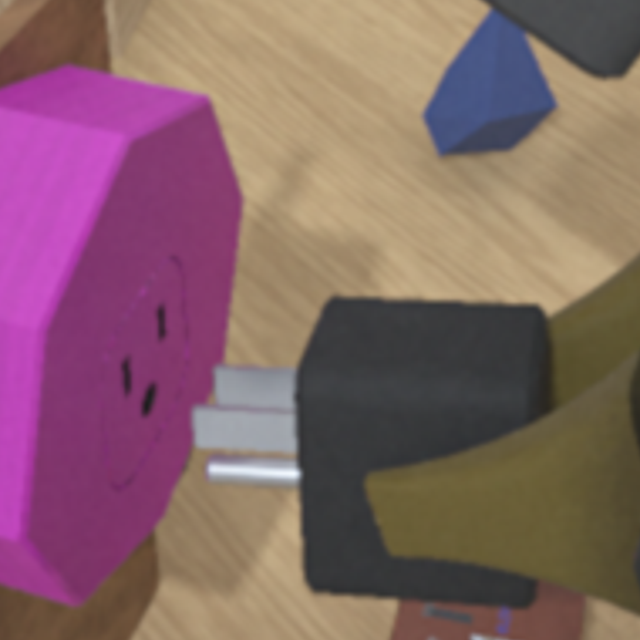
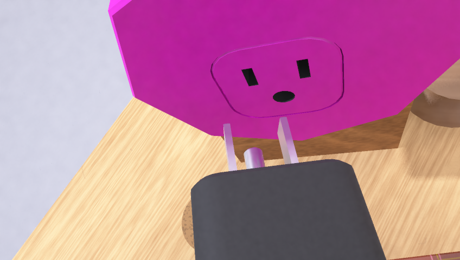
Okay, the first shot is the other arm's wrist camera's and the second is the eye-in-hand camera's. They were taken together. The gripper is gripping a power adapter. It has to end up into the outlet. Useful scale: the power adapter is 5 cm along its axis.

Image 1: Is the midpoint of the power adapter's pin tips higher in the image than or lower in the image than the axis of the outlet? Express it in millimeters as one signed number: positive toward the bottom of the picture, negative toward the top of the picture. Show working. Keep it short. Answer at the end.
Tip at x=206, y=434, outlet at x=146, y=372
Gap along the axis ≈ 13.1 mm
Pushed straight in, it lands at x=127, y=413
Its miss has a component of 44.2 px toward the bottom of the picture
Scale that way ≈ 6.57 px/mm
Offset = 44.2 / 6.57 = 6.7 mm
Answer: 6.7

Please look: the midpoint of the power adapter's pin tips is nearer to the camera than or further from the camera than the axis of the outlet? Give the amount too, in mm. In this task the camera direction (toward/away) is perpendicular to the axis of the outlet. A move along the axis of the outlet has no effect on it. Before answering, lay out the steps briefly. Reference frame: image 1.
Image 1: tip at x=206, y=434, outlet at x=146, y=372
Image 2: tip at x=253, y=139, outlet at x=280, y=84
Let g be the gap along the axis, d the offset away from image 1's camera, and s the offset downward in image 1
s ≈ 6.7 mm
In image 1 it looks 11.1 mm out along the axis: 0.94 g + 0.34 d = 11.1
In image 2 it looks -7.1 mm across the axis (right is positive): 0.76 d - 0.65 s = -7.1
Solving: g = 13.1 mm, d = -3.6 mm
Answer: 3.6 mm nearer

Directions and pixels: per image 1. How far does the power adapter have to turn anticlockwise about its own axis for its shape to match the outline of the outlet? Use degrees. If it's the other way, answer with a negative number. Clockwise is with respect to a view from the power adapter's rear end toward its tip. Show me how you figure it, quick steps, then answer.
Across its tip, its midline runs from x=202, y=386 to x=209, y=482
Matched to the outlet, that would run from x=199, y=395 to x=213, y=472
So it's rolled about 16° clockwise
Answer: 16

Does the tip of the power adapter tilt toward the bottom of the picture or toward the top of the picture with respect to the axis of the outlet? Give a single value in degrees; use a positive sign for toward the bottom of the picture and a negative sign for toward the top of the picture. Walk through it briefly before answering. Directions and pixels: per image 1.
Tip at x=206, y=434
30 mm back along its center line: x=403, y=446
If it were straight, that would be at x=395, y=485
The difference has a component of 40.0 px toward the top of the picture
At about 6.91 px/mm, that's 40.0 / 6.91 = 5.8 mm
Its rear end leans asin(5.8 / 30) = 11° that way, so its tip points toward the bottom of the picture
Answer: 11

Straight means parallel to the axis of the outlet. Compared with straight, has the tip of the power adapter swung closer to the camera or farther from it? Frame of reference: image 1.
closer

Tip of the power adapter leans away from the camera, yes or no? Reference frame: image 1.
No
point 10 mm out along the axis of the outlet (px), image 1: x=205, y=388
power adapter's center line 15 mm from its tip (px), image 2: x=264, y=196
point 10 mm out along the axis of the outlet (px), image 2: x=282, y=120
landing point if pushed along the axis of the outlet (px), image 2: x=252, y=92

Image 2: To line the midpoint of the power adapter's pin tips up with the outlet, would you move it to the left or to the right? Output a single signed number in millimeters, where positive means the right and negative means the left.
6.9

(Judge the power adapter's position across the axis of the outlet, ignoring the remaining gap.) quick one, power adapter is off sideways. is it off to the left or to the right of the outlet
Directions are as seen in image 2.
to the left
